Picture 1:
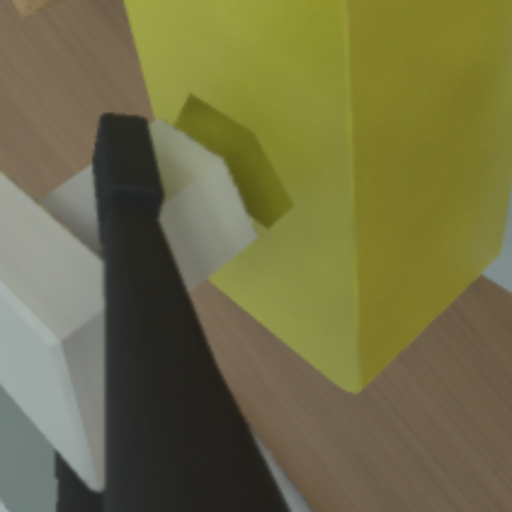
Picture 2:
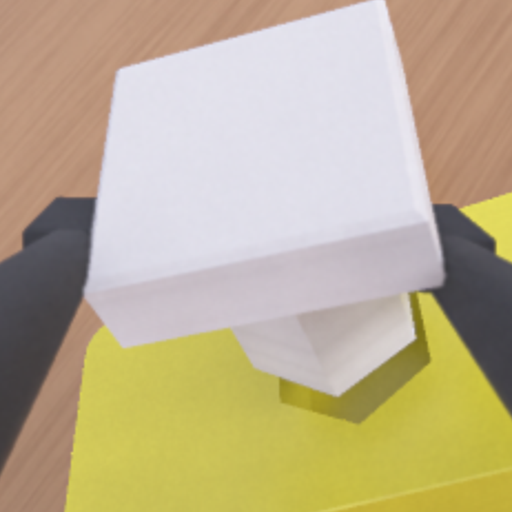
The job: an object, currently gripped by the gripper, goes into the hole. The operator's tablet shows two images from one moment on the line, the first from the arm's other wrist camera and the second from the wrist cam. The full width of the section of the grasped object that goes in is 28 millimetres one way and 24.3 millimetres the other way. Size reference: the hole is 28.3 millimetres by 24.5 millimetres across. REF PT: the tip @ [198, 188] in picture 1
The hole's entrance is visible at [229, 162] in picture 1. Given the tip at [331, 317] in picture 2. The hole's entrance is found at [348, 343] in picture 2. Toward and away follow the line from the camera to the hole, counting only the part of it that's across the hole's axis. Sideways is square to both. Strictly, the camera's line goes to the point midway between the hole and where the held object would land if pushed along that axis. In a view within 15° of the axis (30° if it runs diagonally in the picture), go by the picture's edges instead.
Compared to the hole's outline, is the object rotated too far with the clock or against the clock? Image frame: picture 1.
with
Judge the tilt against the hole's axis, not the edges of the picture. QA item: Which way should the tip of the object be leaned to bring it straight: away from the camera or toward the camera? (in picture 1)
The tip should be leaned 6° toward the camera.
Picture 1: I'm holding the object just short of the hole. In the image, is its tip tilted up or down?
Down
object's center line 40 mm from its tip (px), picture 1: [6, 330]
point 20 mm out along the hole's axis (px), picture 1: [141, 235]
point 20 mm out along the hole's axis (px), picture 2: [299, 270]
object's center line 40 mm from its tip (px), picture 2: [249, 139]
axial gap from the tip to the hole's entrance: 7 mm
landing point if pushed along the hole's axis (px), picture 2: [349, 343]
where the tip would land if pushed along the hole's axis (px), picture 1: [229, 162]
